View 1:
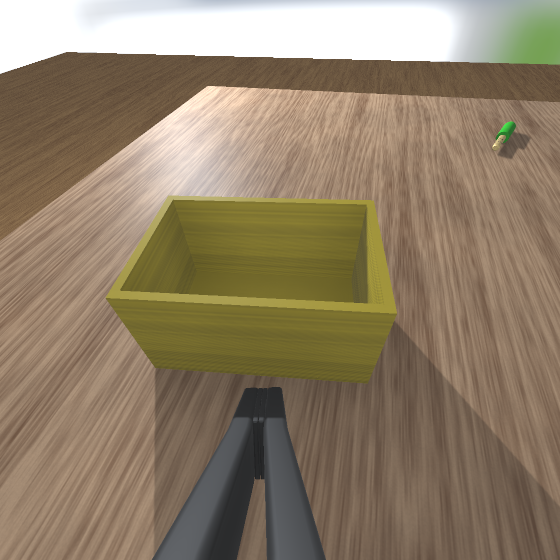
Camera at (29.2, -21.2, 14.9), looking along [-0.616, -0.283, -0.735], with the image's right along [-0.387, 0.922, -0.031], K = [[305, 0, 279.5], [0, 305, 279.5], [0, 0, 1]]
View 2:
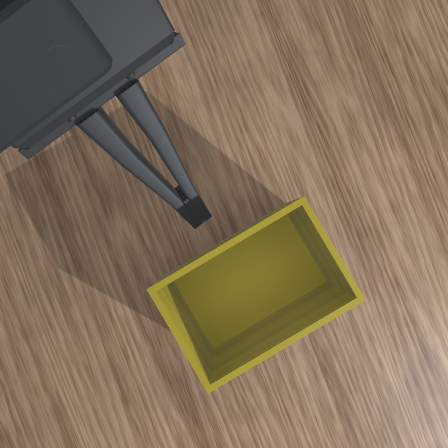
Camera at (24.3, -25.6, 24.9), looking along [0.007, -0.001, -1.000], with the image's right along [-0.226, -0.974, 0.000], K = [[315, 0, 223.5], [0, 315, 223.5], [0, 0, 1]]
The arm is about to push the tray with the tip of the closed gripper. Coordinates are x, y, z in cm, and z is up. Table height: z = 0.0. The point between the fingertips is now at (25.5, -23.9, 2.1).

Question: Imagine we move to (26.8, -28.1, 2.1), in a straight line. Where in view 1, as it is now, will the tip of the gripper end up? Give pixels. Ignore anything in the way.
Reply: (161, 402)

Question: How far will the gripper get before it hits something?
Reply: All the way

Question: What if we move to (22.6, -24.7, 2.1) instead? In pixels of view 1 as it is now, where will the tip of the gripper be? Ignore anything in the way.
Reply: (275, 346)
